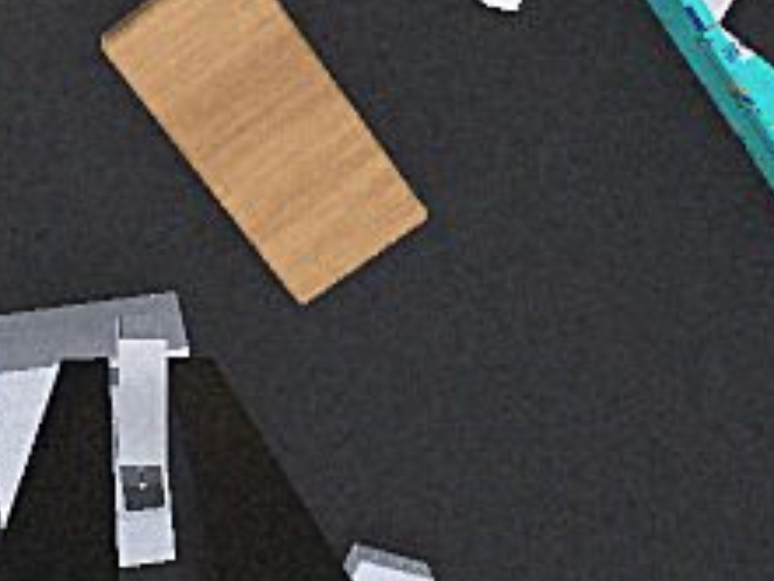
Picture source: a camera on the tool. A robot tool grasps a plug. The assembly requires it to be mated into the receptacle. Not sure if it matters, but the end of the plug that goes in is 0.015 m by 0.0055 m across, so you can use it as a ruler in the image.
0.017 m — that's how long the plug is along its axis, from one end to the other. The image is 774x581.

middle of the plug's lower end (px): (137, 366)
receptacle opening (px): (139, 464)
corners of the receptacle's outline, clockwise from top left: (112, 421), (154, 415), (166, 507), (126, 512)
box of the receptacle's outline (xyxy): [112, 415, 166, 512]
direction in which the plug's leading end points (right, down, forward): [-0.04, -0.13, 0.99]
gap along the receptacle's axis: 2.6 mm
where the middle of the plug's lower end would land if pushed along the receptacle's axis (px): (136, 358)
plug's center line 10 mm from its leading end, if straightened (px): (141, 399)
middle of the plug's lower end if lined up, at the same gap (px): (140, 474)
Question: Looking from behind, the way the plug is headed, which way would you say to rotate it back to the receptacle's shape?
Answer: Counterclockwise.
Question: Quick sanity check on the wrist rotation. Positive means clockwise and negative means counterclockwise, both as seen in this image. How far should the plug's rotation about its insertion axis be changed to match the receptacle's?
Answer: -8°
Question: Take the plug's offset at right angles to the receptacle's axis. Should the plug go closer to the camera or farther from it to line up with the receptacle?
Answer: Farther
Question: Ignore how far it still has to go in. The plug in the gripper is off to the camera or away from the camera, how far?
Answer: To the camera, 17.4 mm.
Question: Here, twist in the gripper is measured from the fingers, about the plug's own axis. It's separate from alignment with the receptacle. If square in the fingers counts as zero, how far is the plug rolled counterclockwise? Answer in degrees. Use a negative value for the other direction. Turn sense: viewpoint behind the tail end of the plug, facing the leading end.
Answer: 0
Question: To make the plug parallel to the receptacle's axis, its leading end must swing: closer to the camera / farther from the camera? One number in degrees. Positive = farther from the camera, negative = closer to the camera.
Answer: -10
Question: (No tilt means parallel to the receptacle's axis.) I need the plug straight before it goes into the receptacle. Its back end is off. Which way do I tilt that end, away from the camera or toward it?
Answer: Away from the camera.
